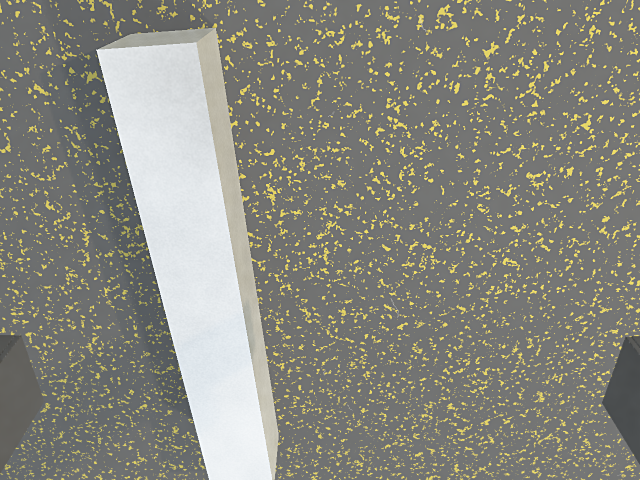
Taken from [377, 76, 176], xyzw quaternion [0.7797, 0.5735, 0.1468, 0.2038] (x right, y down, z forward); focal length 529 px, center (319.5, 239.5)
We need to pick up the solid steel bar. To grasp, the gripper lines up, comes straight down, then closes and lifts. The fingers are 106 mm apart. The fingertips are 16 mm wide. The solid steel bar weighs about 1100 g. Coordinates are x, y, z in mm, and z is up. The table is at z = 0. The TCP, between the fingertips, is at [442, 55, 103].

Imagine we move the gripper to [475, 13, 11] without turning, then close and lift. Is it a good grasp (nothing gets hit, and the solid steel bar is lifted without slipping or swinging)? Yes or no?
Yes

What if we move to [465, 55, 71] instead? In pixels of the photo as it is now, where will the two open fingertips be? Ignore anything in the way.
[141, 347] and [556, 348]

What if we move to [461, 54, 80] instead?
[120, 362] and [564, 363]
